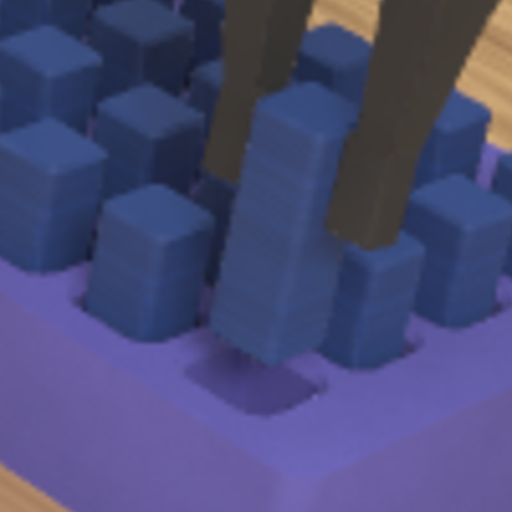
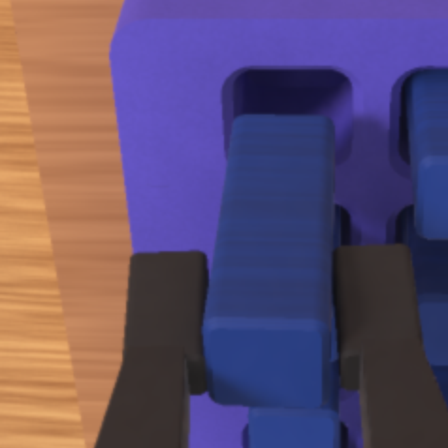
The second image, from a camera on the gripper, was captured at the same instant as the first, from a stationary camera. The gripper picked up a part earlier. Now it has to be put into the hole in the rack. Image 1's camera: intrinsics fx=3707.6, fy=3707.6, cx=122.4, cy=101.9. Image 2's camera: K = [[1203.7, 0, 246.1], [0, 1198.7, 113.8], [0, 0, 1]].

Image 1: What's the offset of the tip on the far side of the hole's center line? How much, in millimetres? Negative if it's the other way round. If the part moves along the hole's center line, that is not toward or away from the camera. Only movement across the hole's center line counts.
-0.6

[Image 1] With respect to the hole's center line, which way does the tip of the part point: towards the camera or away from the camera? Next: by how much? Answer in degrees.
0°
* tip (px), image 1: (264, 338)
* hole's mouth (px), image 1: (252, 373)
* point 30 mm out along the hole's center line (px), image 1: (288, 209)
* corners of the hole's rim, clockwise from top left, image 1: (175, 363), (247, 332), (328, 383), (257, 415)
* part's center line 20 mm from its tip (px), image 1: (288, 229)
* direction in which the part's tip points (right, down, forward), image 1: [-0.17, 0.87, 0.46]
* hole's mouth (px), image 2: (292, 125)
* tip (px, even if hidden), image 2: (284, 152)
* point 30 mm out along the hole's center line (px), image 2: (284, 260)
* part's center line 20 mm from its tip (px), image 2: (277, 244)
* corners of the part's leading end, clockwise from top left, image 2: (239, 116), (328, 117), (328, 187), (242, 186)
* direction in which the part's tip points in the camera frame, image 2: [0.07, -0.56, 0.82]
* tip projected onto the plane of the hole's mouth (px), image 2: (286, 124)
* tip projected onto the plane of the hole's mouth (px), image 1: (255, 376)
